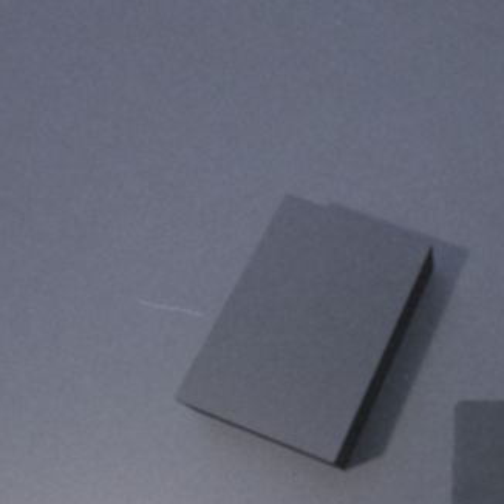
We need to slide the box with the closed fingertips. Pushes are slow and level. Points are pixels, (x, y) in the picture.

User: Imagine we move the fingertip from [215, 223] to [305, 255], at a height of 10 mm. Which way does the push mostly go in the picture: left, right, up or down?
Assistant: right

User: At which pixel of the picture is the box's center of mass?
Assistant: [314, 327]

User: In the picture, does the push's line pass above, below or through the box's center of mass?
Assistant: Above it

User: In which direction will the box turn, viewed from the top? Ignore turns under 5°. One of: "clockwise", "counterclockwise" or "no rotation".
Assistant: clockwise
